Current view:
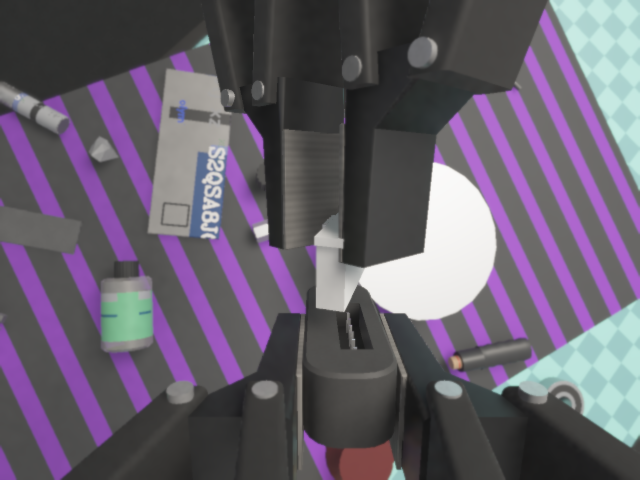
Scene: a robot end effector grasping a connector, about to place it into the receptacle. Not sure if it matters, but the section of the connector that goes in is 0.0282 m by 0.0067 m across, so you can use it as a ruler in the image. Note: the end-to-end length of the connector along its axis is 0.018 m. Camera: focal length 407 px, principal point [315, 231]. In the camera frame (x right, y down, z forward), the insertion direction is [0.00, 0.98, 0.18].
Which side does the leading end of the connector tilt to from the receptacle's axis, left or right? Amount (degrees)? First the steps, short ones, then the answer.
Leading end at [343, 285]
10 mm back along its center line: [344, 250]
If it were straight, that would be at [344, 248]
The difference has a component of 0.6 px right
At about 3.89 px/mm, that's 0.6 / 3.89 = 0.2 mm
Its tail end leans asin(0.2 / 10) = 1° that way, so its leading end points left
Final answer: Left, 1 degree
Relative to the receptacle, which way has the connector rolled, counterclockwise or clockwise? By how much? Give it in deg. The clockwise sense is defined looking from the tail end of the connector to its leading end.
Clockwise, 17 degrees
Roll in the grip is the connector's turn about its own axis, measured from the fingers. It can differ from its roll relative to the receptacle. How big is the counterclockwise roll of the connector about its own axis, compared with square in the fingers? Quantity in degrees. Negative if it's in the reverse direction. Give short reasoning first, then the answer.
Across its leading end, its midline runs from [331, 284] to [356, 287]
Square in the fingers, that would run from [334, 282] to [353, 290]
So it's rolled about 30° counterclockwise
Final answer: 30
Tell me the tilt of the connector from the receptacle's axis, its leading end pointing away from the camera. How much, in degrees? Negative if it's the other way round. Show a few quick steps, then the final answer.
Leading end at [343, 285]
10 mm back along its center line: [344, 250]
If it were straight, that would be at [344, 248]
The difference has a component of 1.1 px closer to the camera
At about 0.87 px/mm, that's 1.1 / 0.87 = 1.3 mm
Its tail end leans asin(1.3 / 10) = 7° that way, so its leading end points farther from the camera
Final answer: 7
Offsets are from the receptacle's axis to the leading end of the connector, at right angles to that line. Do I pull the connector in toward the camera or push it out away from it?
Pull it in toward the camera, 4.9 mm.
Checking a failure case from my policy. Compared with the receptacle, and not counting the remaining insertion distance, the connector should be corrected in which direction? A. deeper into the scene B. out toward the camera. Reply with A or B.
B
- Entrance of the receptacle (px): [351, 323]
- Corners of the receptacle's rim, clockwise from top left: [334, 303], [359, 303], [373, 349], [340, 349]
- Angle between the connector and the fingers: 9 degrees
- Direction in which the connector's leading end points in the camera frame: [0.00, 0.95, 0.30]
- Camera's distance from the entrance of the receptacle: 10.7 cm
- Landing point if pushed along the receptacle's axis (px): [343, 315]
